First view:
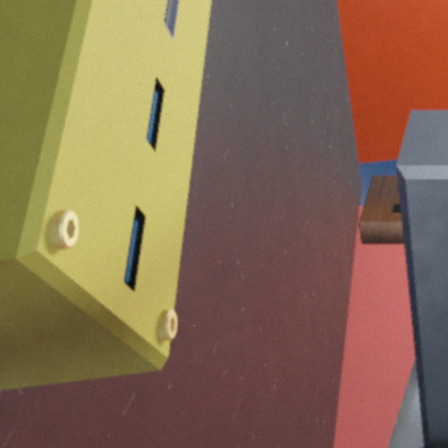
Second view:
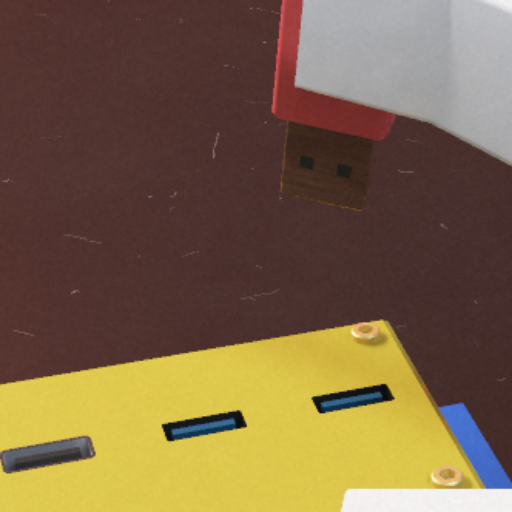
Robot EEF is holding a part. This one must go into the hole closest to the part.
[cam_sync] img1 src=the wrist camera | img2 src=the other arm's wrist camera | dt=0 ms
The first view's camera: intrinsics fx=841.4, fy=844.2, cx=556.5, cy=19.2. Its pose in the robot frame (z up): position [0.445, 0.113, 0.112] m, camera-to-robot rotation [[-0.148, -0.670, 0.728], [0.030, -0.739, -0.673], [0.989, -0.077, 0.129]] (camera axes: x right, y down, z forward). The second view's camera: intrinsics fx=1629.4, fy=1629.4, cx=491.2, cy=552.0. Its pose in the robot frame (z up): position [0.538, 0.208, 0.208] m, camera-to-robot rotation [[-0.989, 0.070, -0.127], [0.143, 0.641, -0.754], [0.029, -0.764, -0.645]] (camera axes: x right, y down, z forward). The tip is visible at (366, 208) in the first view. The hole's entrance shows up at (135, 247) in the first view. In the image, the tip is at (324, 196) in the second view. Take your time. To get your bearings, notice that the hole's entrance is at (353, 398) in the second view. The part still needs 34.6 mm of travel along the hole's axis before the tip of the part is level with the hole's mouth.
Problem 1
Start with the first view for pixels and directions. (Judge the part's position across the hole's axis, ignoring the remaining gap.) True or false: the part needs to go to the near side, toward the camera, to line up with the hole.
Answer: True
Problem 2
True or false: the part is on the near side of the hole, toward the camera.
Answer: False
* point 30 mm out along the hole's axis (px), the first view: (336, 226)
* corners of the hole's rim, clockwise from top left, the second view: (310, 397), (386, 383), (395, 399), (319, 413)
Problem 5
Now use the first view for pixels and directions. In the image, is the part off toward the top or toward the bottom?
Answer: Top
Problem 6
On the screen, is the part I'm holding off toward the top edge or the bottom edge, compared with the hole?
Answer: top
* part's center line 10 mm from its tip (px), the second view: (332, 131)
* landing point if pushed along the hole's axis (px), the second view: (332, 397)
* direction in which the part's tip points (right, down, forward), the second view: [-0.17, 0.75, 0.64]
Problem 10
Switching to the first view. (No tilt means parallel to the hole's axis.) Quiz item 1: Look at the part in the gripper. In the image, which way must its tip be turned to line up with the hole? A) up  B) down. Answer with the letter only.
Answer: B
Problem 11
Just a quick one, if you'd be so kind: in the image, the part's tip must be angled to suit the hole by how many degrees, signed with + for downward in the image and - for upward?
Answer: +5.9°
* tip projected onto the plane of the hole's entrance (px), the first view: (140, 232)
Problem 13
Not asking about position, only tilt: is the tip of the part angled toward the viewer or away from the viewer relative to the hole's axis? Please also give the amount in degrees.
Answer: away, 5.8°
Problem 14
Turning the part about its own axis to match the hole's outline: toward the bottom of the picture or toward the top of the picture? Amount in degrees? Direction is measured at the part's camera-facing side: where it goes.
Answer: down, 27.7°
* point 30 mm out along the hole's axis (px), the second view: (347, 226)
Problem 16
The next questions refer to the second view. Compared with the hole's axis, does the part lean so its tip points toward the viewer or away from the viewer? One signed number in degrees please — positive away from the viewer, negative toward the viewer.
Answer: 0.9
